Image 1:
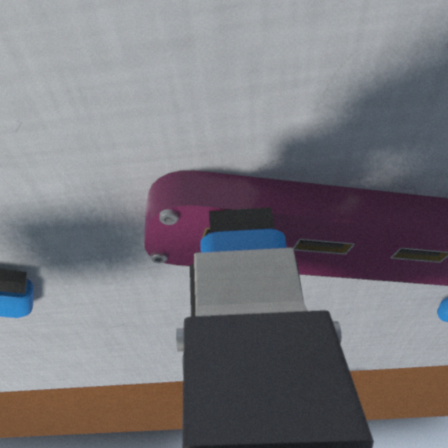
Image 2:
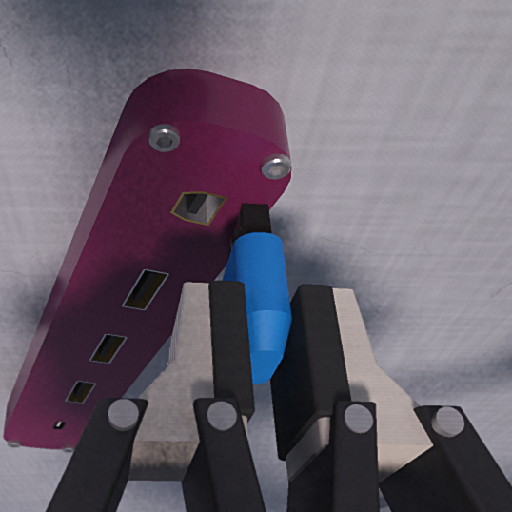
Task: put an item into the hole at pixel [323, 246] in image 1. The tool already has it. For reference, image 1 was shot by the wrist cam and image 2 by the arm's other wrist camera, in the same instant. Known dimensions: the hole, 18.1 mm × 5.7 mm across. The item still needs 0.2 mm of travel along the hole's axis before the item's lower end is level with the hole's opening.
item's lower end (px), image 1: (239, 214)
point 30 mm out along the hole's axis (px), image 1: (341, 333)
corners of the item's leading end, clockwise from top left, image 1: (208, 210), (271, 206), (269, 218), (209, 221)
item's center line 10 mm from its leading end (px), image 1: (242, 243)
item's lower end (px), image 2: (246, 229)
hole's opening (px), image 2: (144, 290)
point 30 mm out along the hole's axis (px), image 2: (143, 404)
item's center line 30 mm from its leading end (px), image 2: (258, 355)
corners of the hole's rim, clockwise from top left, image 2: (144, 269), (167, 274), (144, 309), (123, 305)
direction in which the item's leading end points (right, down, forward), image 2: [-0.02, -0.86, 0.52]
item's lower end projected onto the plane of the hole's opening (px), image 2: (246, 228)
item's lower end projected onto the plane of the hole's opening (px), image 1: (239, 213)

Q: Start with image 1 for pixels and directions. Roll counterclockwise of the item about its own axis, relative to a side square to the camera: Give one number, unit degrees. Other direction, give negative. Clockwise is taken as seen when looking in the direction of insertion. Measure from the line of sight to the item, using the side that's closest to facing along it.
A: -5

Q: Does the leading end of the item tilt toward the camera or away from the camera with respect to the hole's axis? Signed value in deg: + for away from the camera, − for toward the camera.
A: 0

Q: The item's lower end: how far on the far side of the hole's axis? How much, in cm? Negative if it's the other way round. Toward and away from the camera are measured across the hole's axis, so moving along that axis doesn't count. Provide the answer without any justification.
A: -2.52

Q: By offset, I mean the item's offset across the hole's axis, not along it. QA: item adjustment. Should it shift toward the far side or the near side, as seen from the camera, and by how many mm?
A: Far side, 25.2 mm

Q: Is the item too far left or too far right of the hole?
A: left

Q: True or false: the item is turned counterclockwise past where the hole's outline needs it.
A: True

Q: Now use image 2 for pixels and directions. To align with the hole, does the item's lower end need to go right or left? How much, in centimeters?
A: left, 2.41 cm

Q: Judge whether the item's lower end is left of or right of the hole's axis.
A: right
